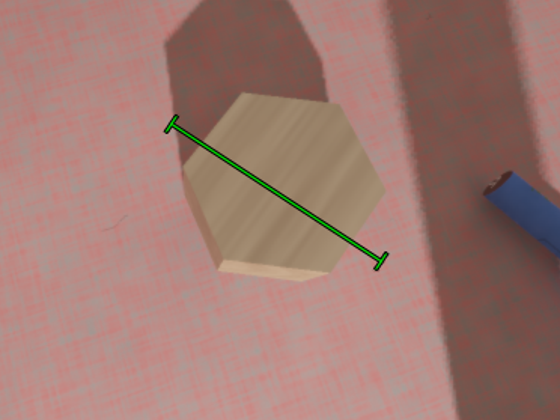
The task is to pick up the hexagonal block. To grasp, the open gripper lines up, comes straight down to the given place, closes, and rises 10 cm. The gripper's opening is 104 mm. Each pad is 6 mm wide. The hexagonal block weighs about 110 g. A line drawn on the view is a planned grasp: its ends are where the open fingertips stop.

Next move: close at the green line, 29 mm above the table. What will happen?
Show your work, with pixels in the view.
Open fingertips: [171, 123] and [381, 261]
Way in: clear.
The fingers overlap it by 15 mm from their tips.
Width at the pads: 67 mm
Once gripped, the pads press on it head-on.
Weight: about 110 g
Center of mass: [273, 193], 1 mm horizontally from the middle of where it's gripped
The pads can hold that.
Answer: It's held firmly, and lifts cleanly.
